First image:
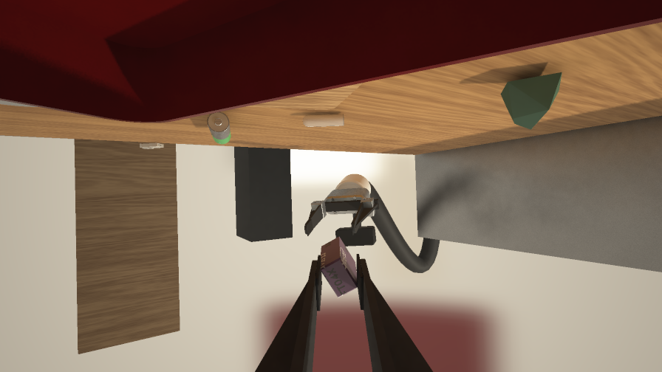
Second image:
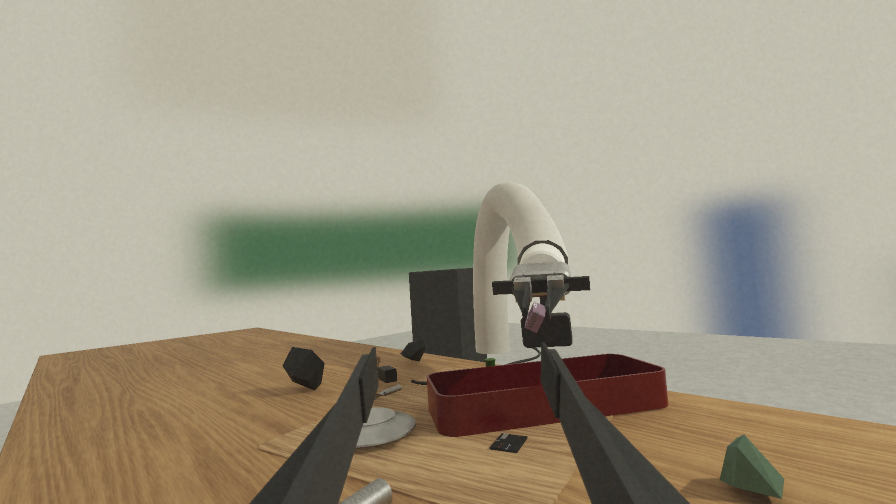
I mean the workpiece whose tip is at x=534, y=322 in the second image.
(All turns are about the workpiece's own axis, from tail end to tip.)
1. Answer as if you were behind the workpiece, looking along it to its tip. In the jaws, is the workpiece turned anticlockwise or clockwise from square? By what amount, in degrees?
anticlockwise, 28.7°
